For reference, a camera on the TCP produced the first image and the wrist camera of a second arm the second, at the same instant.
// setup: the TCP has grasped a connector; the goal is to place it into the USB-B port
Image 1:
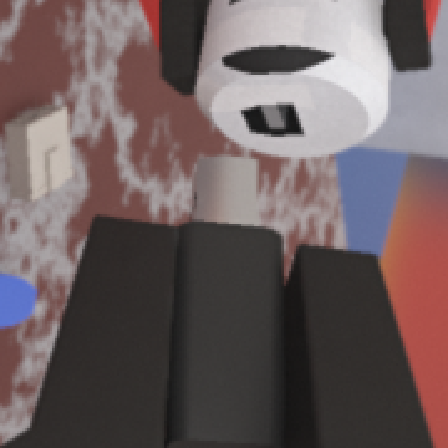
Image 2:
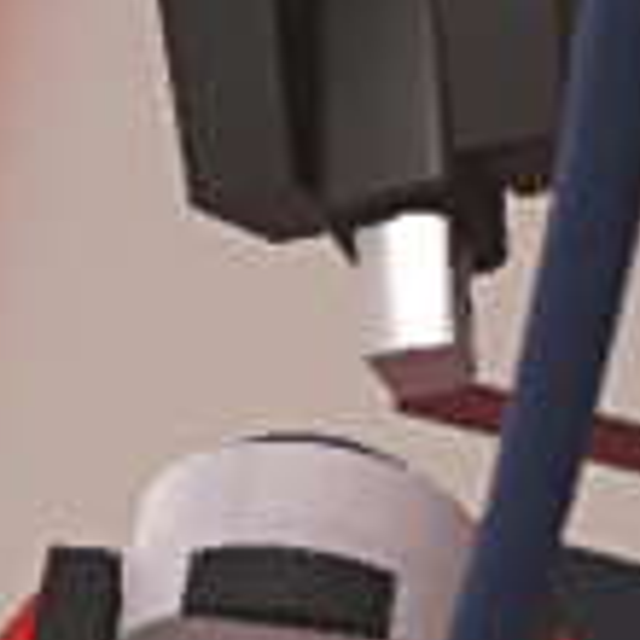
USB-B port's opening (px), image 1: (272, 120)
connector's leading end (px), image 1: (223, 173)
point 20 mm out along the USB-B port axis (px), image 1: (257, 255)
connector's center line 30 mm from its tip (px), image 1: (220, 394)
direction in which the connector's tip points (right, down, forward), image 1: [0.01, -0.82, 0.57]
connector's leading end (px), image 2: (421, 372)
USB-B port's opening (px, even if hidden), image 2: (348, 520)
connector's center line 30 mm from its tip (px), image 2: (407, 68)
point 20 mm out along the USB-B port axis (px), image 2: (377, 316)
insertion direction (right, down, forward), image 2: [-0.15, 0.83, -0.53]
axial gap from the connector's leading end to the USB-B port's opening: 11.0 mm
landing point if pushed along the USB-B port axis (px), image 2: (406, 490)
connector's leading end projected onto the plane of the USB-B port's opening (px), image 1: (232, 100)
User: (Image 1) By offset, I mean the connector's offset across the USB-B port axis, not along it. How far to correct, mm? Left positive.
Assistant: -5.6 mm
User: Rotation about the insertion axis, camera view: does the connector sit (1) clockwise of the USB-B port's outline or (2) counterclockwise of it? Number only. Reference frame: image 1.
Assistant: 1
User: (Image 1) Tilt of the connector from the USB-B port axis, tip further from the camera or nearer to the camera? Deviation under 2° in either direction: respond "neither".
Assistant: further
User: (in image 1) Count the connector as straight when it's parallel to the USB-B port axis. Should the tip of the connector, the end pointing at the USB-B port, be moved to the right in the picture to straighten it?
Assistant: Yes
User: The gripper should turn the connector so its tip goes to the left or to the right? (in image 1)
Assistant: So the tip goes to the right.
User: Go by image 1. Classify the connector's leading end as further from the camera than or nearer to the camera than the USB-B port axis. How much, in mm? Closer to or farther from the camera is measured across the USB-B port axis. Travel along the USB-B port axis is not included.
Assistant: nearer, 3.9 mm
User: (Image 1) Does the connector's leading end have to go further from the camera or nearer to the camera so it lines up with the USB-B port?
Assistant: further
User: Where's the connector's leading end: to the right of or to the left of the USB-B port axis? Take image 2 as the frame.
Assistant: right
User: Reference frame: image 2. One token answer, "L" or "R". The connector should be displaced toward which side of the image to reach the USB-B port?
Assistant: L
